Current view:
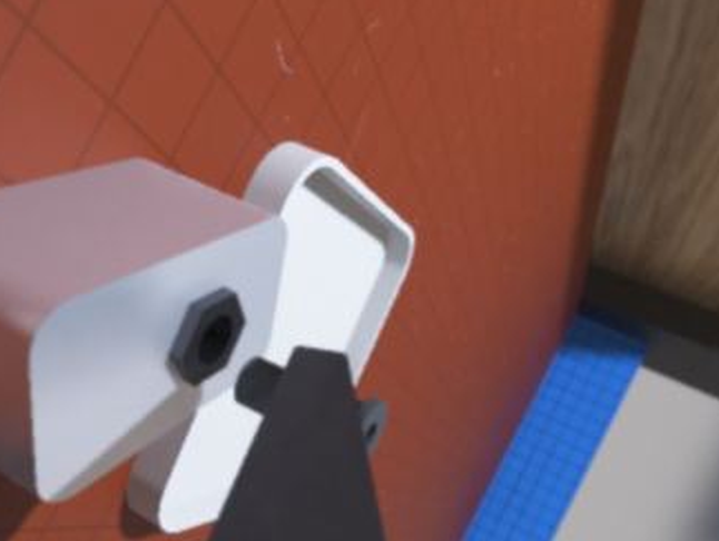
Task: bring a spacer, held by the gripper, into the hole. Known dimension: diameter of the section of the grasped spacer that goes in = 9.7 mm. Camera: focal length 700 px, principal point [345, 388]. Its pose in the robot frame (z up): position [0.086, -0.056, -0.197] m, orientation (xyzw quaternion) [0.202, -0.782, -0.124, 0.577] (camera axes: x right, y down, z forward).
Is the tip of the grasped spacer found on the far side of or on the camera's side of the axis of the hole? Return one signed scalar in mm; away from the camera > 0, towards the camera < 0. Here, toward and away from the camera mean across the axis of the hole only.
2

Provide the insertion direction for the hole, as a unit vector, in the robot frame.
[0.00, 0.00, -1.00]

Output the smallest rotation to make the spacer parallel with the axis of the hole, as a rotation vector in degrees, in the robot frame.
[-2, -3, 0]

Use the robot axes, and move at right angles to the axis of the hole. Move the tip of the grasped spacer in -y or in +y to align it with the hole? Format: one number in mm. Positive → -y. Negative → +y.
4

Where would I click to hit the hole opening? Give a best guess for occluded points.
[215, 340]

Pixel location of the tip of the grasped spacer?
[249, 380]

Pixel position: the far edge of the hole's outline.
[227, 346]

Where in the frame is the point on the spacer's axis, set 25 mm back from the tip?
[367, 435]

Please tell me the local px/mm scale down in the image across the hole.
5.4

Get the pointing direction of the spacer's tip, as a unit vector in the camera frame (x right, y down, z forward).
[-0.86, -0.38, 0.34]

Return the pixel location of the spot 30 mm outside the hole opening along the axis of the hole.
[354, 411]

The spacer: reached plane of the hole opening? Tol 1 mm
no

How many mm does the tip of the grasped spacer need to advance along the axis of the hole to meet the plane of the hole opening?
9 mm

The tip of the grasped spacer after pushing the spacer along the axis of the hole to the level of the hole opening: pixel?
[211, 360]
